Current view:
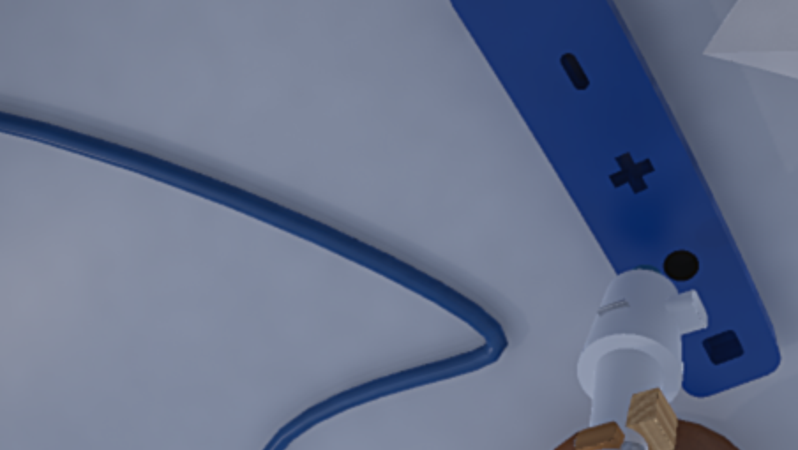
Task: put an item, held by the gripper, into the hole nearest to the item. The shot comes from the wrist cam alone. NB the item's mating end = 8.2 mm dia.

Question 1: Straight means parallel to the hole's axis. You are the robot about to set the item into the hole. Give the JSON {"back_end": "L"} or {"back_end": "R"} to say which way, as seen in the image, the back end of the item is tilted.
{"back_end": "L"}
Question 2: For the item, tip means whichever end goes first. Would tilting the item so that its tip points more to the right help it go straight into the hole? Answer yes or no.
no
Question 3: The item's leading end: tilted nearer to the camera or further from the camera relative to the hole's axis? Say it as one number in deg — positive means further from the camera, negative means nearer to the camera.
-4
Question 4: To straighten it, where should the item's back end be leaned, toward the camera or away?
It should be leaned toward the camera.
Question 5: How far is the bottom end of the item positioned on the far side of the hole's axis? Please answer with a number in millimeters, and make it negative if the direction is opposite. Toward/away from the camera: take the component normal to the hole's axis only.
-3.8
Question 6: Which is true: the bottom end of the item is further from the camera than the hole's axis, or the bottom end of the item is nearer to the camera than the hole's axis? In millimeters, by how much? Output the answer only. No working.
nearer, 3.8 mm
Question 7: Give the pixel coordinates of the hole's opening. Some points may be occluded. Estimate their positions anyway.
[681, 265]
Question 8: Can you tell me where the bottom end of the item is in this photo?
[646, 278]
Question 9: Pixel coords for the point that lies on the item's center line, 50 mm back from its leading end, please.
[620, 426]
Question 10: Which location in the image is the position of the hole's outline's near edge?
[680, 249]
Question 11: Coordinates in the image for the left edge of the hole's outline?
[663, 266]
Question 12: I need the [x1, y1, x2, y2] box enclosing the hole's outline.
[663, 249, 699, 281]
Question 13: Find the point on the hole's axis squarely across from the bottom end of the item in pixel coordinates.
[683, 289]
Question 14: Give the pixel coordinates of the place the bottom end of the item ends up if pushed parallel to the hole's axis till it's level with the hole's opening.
[645, 254]
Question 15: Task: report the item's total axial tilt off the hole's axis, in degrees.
7°
